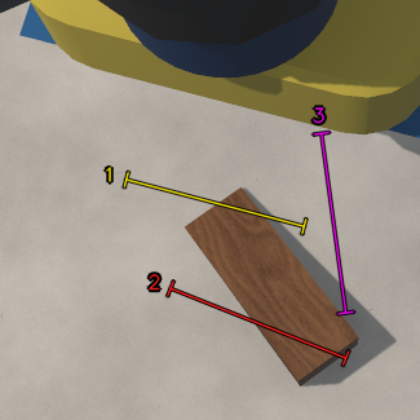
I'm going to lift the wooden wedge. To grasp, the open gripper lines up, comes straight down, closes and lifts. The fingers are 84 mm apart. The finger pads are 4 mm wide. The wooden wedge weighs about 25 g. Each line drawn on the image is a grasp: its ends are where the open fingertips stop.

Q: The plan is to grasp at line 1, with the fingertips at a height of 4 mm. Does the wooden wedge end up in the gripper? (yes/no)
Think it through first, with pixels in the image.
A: Open fingertips: (126, 179) and (304, 226)
Way in: clear.
The fingers overlap it by 4 mm from their tips.
They only catch its edge, so the first finger pushes it aside.
Answer: no
